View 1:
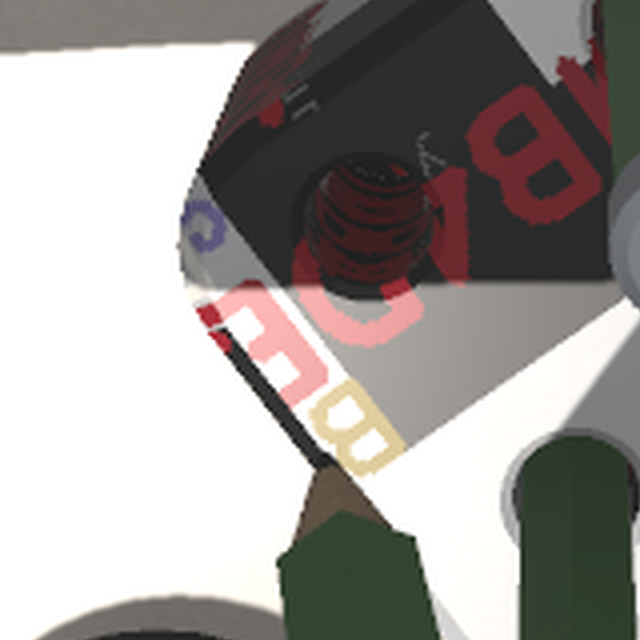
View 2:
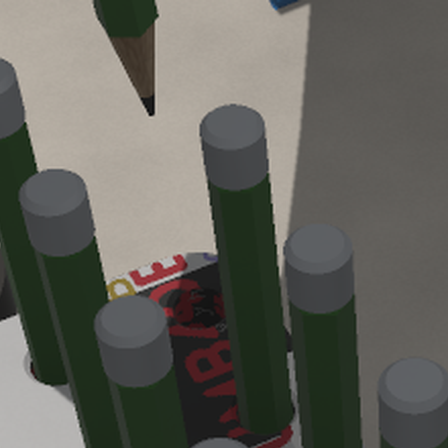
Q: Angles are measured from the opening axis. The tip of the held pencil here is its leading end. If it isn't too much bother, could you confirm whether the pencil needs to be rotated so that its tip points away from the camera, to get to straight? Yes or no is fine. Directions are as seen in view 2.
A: No
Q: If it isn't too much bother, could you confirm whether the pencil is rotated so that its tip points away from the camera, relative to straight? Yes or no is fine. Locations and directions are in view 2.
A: Yes
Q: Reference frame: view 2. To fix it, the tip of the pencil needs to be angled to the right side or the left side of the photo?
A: It needs to be angled to the left side.
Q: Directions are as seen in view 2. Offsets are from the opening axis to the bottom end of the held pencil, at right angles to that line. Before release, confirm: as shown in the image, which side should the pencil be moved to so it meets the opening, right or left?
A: Right
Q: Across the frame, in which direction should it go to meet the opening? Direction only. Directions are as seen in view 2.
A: right
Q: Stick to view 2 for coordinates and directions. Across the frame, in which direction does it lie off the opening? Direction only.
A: left
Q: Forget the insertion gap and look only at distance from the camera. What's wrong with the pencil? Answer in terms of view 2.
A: Too far from the camera.
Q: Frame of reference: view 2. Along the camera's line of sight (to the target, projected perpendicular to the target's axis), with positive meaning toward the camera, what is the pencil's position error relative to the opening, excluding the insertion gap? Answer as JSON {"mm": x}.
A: {"mm": -1.3}
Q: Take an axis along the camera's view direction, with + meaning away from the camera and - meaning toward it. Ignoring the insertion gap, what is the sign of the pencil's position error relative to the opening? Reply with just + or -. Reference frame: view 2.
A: +
